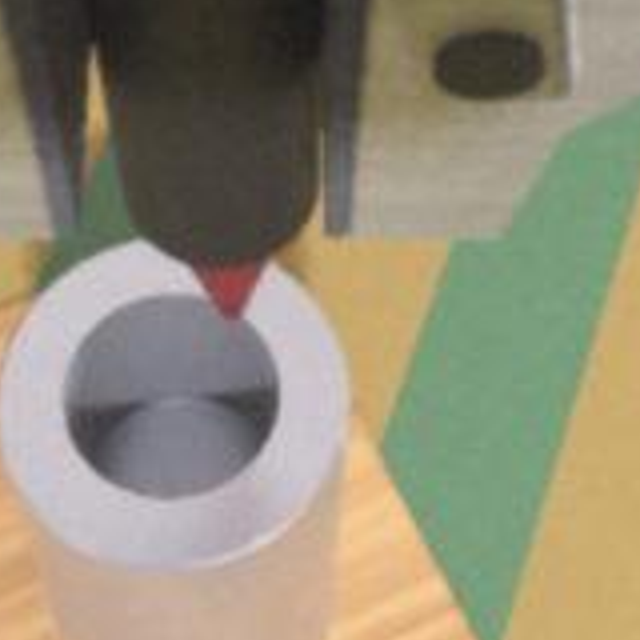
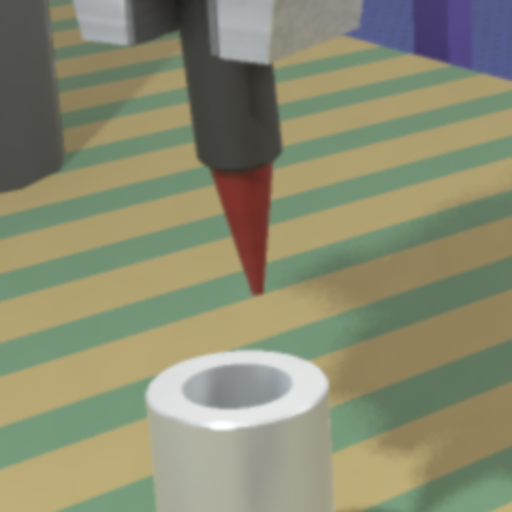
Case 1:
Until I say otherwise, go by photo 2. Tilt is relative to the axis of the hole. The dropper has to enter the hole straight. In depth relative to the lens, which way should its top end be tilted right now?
Away from the lens
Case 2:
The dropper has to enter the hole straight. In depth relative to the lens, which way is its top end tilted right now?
Toward the lens
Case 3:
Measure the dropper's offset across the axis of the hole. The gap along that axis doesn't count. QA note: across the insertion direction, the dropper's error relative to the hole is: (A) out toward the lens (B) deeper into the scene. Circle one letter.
A
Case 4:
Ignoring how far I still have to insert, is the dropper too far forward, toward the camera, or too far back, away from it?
It's too far forward.
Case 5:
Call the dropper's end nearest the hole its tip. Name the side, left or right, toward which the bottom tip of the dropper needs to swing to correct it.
left
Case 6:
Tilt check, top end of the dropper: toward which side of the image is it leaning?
Left
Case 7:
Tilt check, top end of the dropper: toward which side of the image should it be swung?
Right
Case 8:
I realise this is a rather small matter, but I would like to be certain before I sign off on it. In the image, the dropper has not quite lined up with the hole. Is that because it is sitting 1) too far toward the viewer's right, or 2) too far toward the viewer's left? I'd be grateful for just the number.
1
